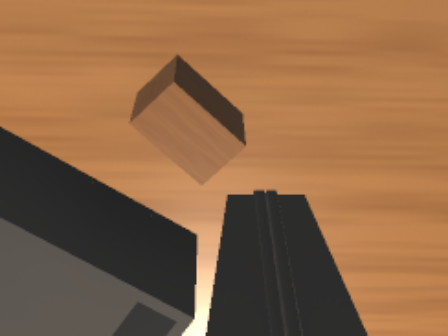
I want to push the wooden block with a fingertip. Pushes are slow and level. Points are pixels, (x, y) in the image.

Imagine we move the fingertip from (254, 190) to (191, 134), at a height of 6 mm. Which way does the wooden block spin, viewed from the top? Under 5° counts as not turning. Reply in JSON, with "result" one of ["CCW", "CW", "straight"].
{"result": "CW"}
